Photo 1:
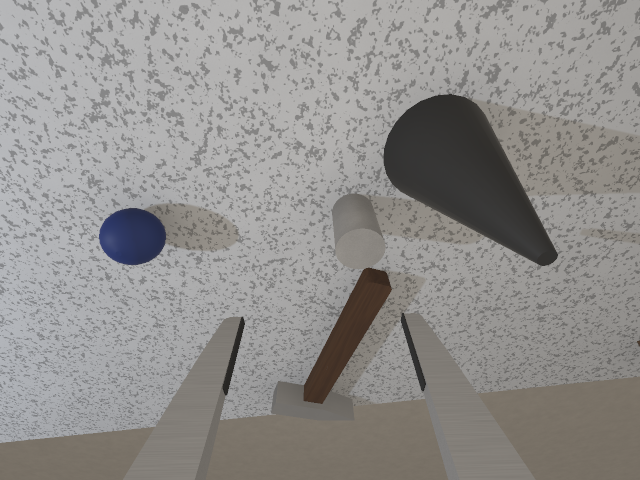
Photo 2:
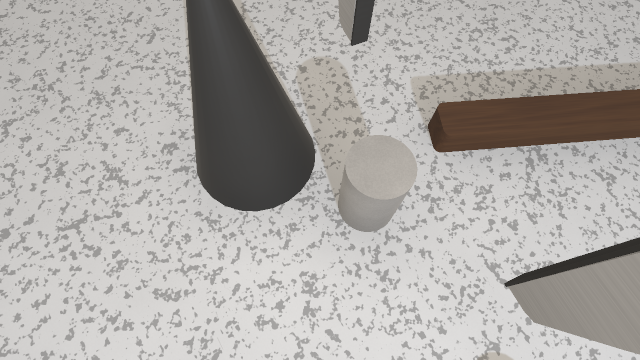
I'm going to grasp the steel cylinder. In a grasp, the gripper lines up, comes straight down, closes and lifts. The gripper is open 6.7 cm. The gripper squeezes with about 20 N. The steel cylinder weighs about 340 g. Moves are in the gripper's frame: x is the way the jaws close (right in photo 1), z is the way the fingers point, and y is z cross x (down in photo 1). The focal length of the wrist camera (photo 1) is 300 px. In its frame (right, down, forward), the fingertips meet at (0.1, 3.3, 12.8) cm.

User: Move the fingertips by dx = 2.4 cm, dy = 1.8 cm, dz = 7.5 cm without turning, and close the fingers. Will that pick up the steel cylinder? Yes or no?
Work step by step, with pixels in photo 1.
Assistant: Open fingertips: (306, 249) and (407, 247)
Their height above the table: 4.8 cm
Way in: clear.
The fingers overlap it by 0.3 cm from their tips.
Width at the pads: 3.2 cm
Once gripped, the pads press on it head-on.
Weight: about 340 g
Center of mass: (356, 229), 0.2 cm horizontally from the middle of where it's gripped
The pads can hold that.
Answer: Yes

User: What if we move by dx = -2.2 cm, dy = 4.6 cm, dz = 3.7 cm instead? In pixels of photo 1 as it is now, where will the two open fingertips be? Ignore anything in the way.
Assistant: (232, 324) and (341, 322)

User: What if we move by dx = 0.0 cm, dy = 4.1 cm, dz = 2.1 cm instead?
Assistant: (263, 340) and (382, 338)
